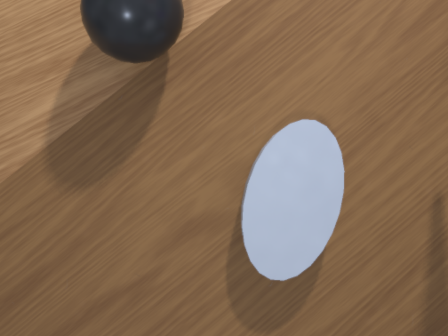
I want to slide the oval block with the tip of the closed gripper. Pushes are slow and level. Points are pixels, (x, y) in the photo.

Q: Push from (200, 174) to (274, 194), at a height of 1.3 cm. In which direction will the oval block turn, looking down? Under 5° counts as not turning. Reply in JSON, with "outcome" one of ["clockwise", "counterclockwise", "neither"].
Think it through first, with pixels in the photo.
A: In the photo, it goes mostly right.
The center of mass is at (290, 197).
The push's line passes through the center of mass.
Pushing right, through the center of mass, slides it with almost no turn.
Answer: {"outcome": "neither"}
